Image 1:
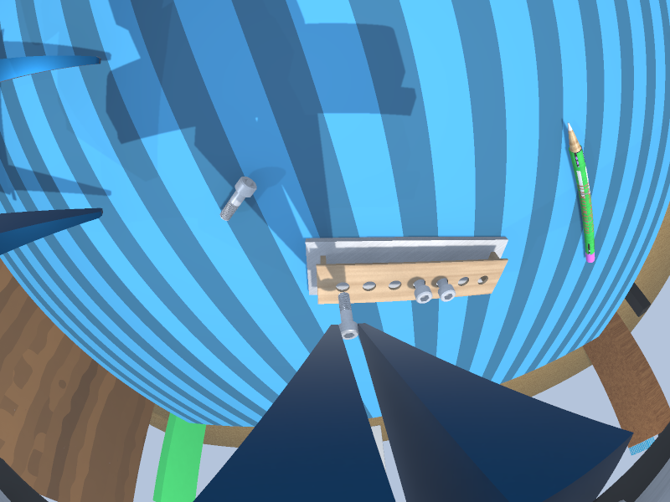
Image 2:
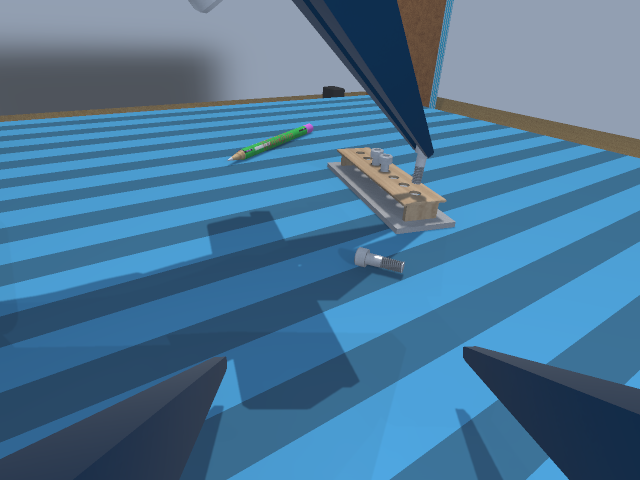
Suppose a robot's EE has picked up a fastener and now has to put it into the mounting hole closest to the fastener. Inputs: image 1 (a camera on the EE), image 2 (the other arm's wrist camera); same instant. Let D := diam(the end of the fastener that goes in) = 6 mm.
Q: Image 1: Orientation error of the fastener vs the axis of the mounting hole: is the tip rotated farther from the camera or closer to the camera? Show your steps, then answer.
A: If it were straight, the fastener would be seen about 47° from end-on
It's seen about 54° from end-on
Its back end leans 54 - 47 = 7° farther from the camera, so its tip points closer to the camera
Answer: closer

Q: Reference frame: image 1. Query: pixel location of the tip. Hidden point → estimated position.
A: (343, 295)

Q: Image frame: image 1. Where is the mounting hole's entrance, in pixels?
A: (342, 287)

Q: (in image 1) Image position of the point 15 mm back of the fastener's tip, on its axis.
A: (347, 319)

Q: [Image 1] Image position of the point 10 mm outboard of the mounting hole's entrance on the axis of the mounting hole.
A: (344, 301)

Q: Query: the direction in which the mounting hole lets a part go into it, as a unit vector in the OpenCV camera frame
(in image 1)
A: [-0.03, -0.61, 0.79]

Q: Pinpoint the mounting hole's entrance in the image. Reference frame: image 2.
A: (415, 192)

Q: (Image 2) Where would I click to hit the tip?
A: (415, 183)

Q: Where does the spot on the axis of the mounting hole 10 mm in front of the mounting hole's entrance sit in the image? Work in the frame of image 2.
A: (417, 177)

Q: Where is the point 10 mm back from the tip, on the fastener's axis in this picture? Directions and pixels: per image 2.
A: (419, 167)

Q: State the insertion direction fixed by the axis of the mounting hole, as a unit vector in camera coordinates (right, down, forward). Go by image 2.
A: [-0.04, 0.88, 0.48]

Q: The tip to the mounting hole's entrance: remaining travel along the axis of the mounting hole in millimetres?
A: 6.6 mm

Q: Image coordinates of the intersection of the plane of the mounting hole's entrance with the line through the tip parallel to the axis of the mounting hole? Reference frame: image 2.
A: (414, 193)

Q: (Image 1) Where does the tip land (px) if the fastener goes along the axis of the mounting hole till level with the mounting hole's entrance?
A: (342, 286)
